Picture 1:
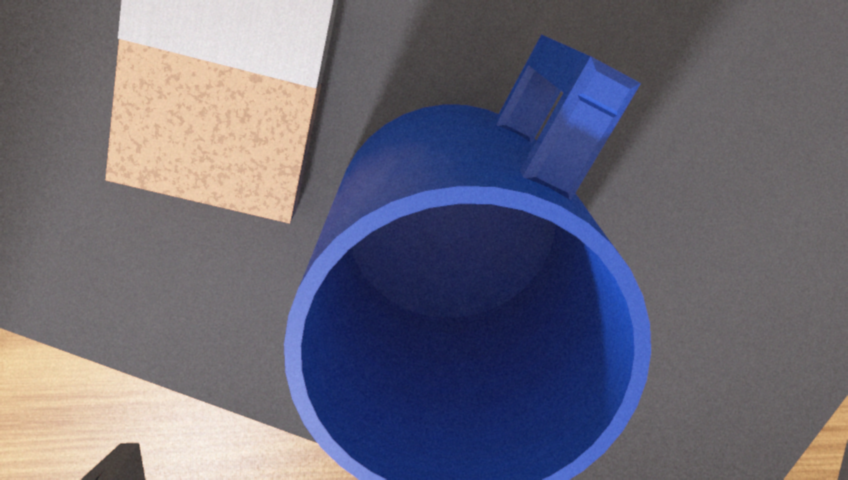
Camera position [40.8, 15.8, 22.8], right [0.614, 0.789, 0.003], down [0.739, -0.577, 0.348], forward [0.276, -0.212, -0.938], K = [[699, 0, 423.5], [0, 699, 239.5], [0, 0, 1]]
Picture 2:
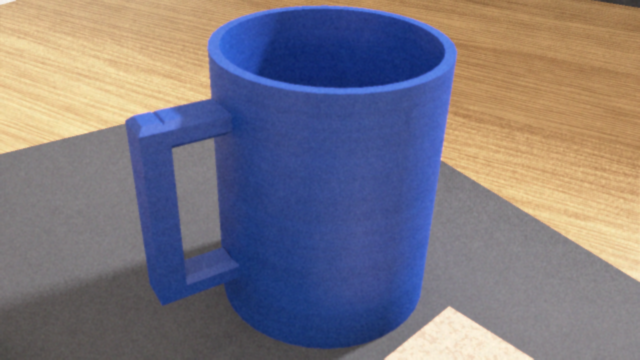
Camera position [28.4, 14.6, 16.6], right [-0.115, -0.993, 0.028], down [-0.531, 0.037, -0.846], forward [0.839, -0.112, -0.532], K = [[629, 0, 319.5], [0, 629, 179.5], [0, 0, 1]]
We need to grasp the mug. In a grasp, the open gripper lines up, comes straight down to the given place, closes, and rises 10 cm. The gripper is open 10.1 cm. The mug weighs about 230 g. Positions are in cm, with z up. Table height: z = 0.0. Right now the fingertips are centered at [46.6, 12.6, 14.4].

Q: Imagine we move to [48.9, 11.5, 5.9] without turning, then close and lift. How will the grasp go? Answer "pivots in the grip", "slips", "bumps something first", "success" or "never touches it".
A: success

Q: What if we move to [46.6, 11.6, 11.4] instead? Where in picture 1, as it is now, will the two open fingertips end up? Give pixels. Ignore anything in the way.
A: [165, 387] and [701, 385]
